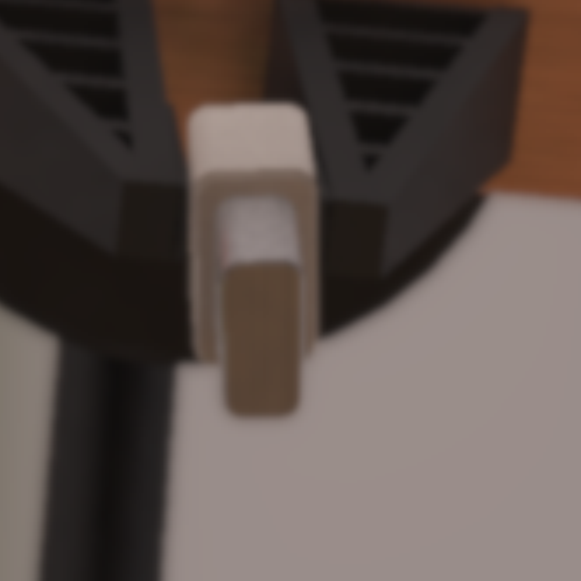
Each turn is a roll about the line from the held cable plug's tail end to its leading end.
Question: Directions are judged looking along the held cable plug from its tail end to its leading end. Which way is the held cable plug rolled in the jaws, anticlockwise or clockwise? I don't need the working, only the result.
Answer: Clockwise
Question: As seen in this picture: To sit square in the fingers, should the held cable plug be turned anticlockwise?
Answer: No
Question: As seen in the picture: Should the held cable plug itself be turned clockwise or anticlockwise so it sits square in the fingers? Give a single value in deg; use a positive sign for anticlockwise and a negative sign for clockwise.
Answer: -7
